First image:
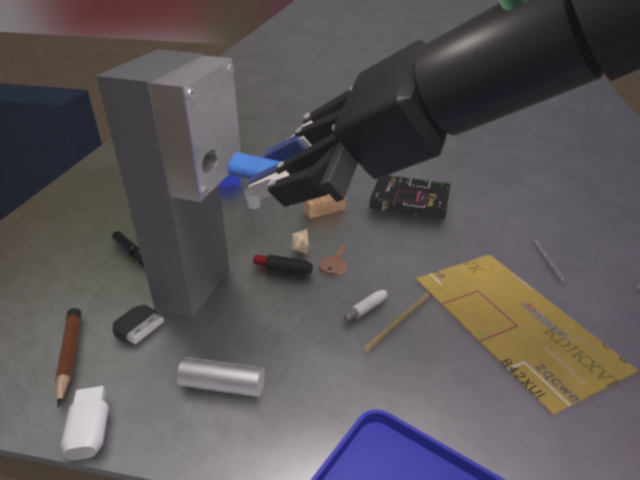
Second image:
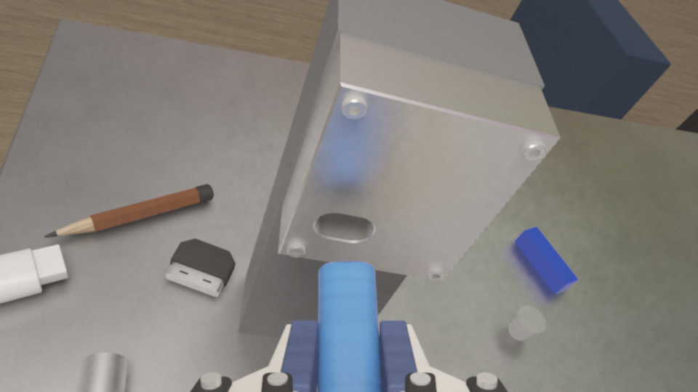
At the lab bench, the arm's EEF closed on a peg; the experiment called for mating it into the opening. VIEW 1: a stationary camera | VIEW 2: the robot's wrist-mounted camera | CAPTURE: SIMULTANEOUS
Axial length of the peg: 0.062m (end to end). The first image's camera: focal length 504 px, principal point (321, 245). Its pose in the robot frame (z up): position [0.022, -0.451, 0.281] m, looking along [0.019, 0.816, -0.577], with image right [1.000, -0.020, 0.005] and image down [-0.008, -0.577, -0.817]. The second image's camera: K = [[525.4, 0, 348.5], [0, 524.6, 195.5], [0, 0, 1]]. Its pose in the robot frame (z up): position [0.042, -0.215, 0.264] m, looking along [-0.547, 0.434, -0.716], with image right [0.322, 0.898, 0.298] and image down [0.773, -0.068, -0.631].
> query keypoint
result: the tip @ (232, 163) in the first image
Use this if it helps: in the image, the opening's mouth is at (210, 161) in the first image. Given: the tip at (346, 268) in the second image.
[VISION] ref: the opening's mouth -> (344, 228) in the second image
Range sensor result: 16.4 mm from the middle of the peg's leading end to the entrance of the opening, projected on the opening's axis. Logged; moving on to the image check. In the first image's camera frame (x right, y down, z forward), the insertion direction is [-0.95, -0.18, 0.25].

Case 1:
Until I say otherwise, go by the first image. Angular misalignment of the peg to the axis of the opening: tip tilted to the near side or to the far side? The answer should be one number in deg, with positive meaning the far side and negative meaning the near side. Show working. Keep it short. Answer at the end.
Tip at (232, 163)
20 mm back along its center line: (260, 169)
If it were straight, that would be at (260, 167)
The difference has a component of 1.0 px to the far side
At about 0.6 px/mm, that's 1.0 / 0.6 = 1.7 mm
Its rear end leans asin(1.7 / 20) = 5° that way, so its tip points to the near side
=> -5
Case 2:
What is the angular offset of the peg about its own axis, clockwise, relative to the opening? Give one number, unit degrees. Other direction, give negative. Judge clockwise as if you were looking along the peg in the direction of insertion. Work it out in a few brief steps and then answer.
Across its tip, its midline runs from (227, 171) to (236, 155)
Matched to the opening, that would run from (227, 168) to (236, 158)
So it's rolled about 17° counterclockwise
=> -17
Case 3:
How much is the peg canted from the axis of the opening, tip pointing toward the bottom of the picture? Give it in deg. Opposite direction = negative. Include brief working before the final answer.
Tip at (232, 163)
20 mm back along its center line: (260, 169)
If it were straight, that would be at (260, 167)
The difference has a component of 1.6 px toward the bottom of the picture
At about 1.54 px/mm, that's 1.6 / 1.54 = 1.0 mm
Its rear end leans asin(1.0 / 20) = 3° that way, so its tip points toward the top of the picture
=> -3
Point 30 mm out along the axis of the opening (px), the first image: (250, 168)
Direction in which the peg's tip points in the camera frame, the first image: [-0.96, -0.23, 0.17]
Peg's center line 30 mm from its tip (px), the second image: (349, 364)
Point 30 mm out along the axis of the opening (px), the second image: (344, 308)
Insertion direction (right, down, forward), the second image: [-0.01, -0.75, 0.66]
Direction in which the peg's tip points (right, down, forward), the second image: [-0.03, -0.81, 0.59]
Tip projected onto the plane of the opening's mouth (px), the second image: (346, 226)
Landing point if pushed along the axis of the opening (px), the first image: (210, 160)
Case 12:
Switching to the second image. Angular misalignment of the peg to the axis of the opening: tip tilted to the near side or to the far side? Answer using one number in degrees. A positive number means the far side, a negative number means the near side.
-5
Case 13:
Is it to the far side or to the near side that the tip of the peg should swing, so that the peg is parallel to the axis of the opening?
Far side
